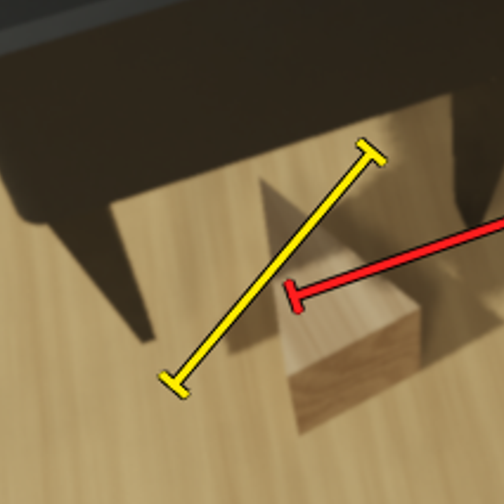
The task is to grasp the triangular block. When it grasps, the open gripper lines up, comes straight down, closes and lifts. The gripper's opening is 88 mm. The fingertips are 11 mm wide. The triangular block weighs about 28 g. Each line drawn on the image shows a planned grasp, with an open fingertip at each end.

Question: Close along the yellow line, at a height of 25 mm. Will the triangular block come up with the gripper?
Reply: Yes
